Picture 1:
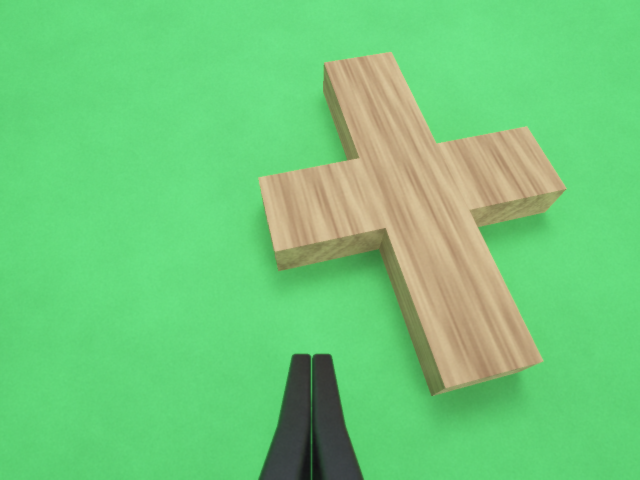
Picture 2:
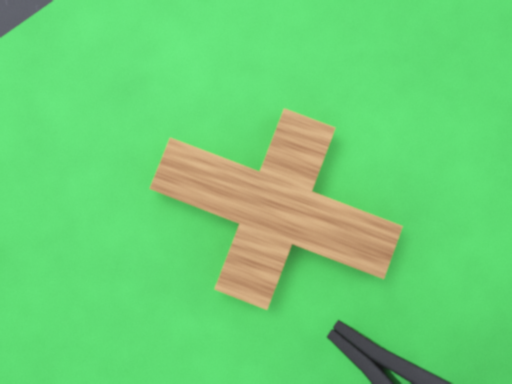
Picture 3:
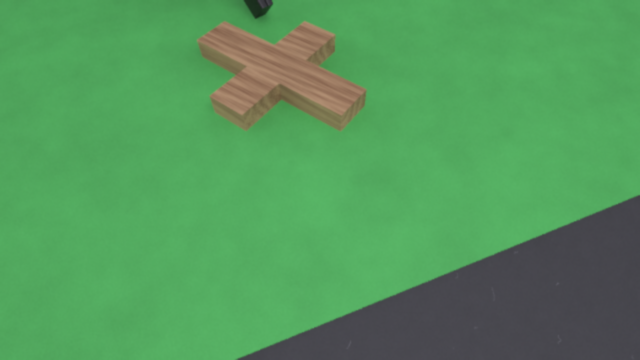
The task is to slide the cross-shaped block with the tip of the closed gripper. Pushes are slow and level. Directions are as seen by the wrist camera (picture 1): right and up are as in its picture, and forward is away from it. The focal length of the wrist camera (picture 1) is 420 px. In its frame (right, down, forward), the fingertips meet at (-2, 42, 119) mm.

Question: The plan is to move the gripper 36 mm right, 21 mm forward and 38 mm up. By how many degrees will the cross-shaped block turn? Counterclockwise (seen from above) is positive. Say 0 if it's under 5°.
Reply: 14

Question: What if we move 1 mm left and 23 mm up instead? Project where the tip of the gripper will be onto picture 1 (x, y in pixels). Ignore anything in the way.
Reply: (308, 307)

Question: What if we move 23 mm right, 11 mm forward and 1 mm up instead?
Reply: (387, 373)

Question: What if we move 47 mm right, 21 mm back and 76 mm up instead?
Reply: (509, 97)
